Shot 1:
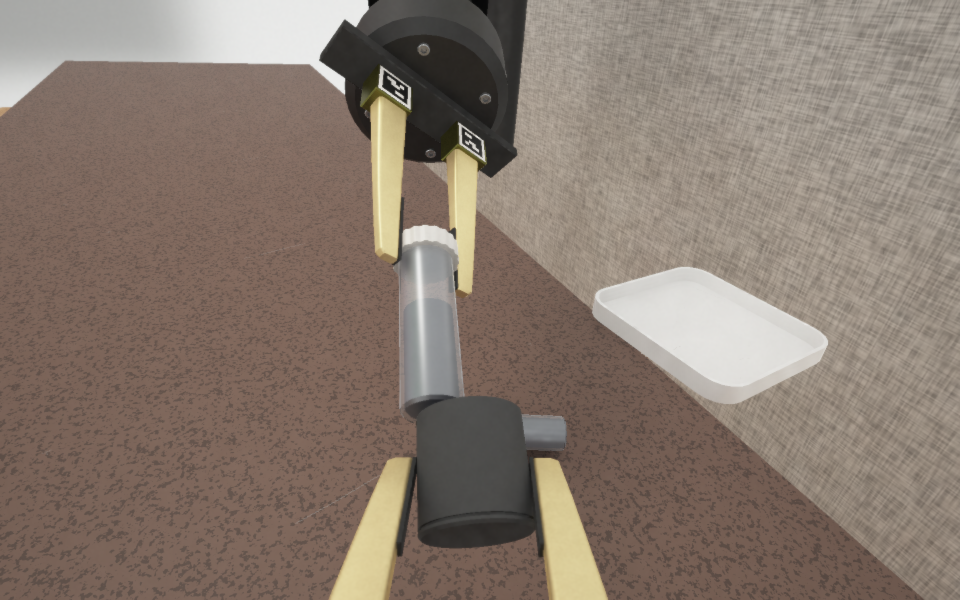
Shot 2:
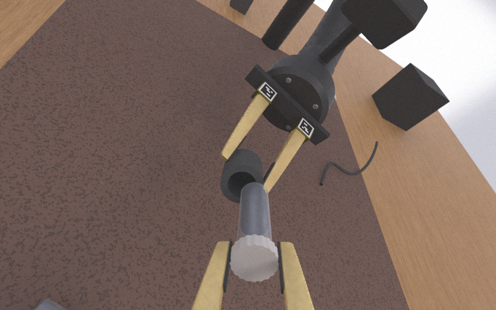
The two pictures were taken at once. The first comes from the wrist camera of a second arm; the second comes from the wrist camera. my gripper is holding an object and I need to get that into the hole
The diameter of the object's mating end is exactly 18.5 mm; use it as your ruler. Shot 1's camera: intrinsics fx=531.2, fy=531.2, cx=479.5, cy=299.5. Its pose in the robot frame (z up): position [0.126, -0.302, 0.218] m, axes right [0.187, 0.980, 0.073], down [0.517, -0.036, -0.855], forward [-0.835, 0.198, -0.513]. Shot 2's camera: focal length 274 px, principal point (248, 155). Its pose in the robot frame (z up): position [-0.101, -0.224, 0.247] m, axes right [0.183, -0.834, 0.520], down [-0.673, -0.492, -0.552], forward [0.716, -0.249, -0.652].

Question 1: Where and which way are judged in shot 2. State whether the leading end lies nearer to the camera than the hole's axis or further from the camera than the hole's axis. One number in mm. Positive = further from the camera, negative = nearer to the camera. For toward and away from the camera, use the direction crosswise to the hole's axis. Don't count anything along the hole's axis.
5.3
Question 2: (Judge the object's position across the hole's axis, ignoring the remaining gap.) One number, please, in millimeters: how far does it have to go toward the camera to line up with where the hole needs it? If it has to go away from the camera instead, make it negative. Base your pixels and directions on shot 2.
+5.3 mm
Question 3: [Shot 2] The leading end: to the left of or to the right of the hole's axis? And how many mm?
right, 8.6 mm
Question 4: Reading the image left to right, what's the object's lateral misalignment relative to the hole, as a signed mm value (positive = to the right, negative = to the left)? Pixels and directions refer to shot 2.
+8.6 mm
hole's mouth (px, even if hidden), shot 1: (469, 418)
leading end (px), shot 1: (432, 412)
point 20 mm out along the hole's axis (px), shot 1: (464, 356)
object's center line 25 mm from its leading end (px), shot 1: (429, 338)
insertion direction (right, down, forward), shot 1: [0.08, 0.82, -0.57]
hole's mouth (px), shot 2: (241, 184)
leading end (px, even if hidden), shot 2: (254, 193)
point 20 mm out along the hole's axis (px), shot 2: (240, 200)
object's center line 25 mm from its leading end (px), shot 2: (254, 215)
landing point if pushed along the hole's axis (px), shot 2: (254, 192)
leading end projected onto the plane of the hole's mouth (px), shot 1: (433, 419)
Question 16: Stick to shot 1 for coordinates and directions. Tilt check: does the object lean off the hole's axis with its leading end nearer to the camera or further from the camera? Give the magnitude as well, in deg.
nearer, 2°
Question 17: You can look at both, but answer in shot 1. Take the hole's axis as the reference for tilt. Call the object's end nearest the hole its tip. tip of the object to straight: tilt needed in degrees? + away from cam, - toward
+2°
